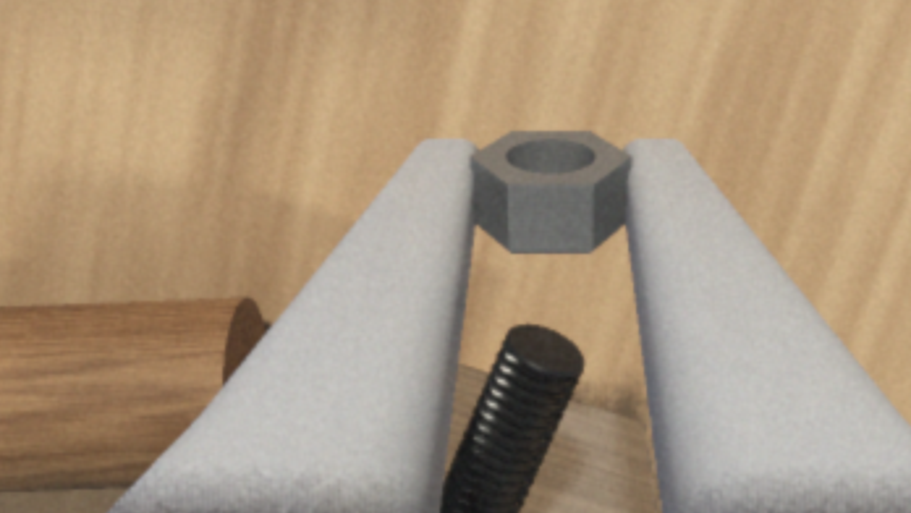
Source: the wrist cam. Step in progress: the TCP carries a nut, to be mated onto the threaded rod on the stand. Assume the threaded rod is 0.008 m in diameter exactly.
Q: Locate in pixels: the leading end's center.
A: (550, 223)
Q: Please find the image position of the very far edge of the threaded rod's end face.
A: (553, 328)
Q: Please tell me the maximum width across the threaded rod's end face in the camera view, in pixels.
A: 85
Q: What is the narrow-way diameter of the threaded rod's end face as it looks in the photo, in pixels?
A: 41
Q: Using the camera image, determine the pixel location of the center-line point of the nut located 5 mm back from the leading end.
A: (550, 174)
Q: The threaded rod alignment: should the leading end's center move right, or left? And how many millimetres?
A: 4.1 mm right
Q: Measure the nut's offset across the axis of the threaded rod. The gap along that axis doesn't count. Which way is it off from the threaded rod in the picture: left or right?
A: Left
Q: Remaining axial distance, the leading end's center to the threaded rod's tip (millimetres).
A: 8.7 mm
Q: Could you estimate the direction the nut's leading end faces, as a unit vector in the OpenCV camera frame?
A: [0.00, 0.93, 0.36]
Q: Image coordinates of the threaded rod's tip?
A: (546, 347)
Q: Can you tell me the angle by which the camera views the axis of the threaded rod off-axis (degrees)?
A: 61
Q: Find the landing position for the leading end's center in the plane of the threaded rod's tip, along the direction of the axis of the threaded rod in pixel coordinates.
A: (518, 300)
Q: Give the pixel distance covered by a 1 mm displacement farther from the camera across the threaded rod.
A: 5.4
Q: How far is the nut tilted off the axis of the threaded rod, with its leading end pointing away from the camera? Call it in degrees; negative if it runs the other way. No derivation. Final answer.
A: 5
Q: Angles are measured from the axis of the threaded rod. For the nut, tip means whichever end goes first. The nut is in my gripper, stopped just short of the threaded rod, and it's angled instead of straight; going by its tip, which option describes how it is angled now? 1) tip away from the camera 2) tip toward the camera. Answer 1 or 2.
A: 1
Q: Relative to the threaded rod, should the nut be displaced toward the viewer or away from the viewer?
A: Toward the viewer
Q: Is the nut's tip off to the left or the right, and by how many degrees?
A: The right, 20°
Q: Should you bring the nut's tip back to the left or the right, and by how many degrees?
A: The left, 20°
